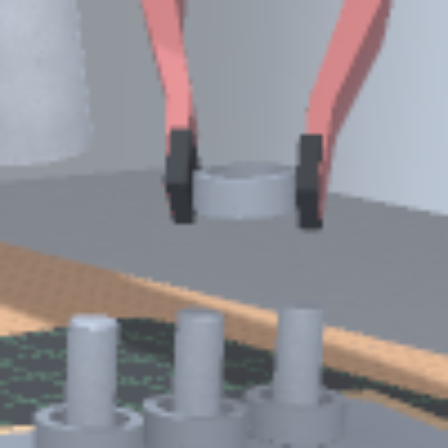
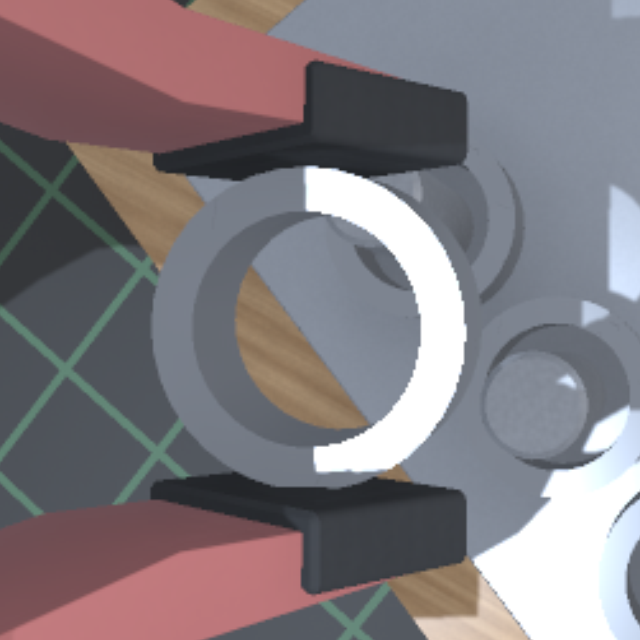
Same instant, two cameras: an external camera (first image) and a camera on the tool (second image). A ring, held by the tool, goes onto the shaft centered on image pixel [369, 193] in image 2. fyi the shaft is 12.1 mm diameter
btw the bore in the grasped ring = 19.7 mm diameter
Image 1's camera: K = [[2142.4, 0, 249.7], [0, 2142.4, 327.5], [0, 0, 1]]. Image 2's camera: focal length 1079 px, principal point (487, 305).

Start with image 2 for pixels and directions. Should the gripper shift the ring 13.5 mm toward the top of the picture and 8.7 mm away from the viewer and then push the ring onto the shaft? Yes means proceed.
No. Tilt the ring's rear end 5 degrees toward the top of the picture and 3 degrees away from the viewer, pivoting on its leading end. Then make that move, and slide it straight on.
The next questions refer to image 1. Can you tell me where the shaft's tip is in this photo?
(302, 304)
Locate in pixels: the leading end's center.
(246, 209)
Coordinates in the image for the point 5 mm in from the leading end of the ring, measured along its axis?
(245, 190)
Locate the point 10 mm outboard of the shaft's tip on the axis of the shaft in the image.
(304, 266)
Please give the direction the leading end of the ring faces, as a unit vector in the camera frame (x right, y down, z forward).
[0.03, 0.97, 0.23]
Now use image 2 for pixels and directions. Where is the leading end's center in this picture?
(337, 322)
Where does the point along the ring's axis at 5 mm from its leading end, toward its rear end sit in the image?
(321, 326)
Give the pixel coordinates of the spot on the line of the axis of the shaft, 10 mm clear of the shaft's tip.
(342, 180)
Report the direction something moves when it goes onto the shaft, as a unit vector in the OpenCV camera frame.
[0.17, 0.04, 0.98]
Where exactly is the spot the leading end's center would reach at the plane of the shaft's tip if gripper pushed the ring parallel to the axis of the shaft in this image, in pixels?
(403, 328)
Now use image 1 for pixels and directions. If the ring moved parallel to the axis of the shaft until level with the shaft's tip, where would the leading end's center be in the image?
(241, 302)
